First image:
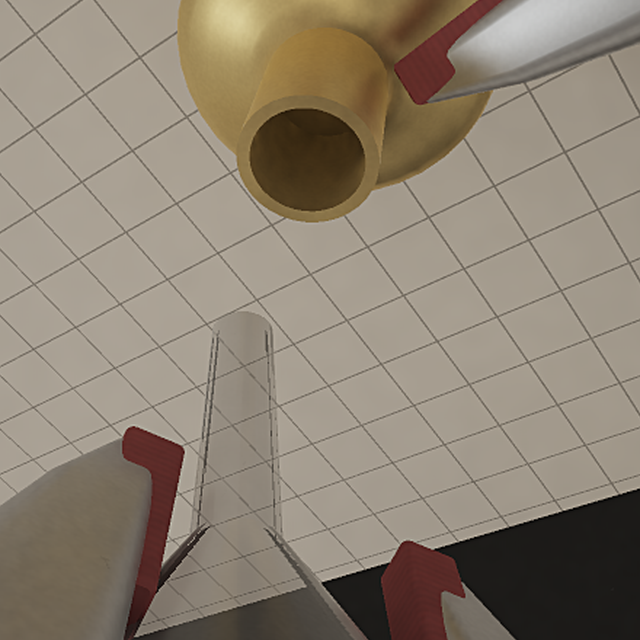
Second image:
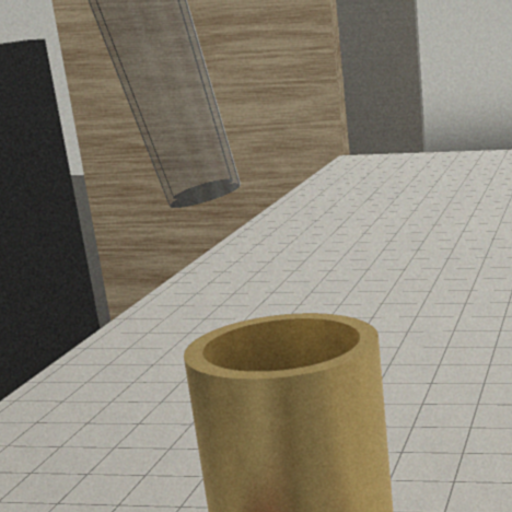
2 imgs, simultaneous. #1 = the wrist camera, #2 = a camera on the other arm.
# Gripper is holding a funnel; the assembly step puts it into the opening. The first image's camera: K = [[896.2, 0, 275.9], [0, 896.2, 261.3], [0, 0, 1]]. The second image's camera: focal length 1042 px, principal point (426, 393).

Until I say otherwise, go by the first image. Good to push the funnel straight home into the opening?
Not yet. Swing the funnel's back end 10 degrees left and 4 degrees towards the camera, pivoting on its tip. Move the funnel 2 mm right and 24 mm towards the camera. Then guide it straight in.
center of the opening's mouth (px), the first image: (307, 161)
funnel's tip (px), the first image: (242, 332)
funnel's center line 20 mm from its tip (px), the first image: (239, 441)
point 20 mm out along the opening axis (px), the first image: (287, 237)
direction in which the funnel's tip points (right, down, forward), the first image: [-0.01, -0.66, 0.75]
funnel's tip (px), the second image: (205, 195)
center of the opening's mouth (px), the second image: (281, 343)
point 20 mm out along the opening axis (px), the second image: (259, 155)
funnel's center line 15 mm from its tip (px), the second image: (163, 72)
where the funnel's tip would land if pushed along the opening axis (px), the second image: (218, 291)
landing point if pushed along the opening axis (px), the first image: (256, 284)
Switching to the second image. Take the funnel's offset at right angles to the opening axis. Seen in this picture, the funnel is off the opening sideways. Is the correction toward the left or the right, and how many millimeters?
Toward the right, 6 mm
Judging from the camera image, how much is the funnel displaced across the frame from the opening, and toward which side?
6 mm toward the left
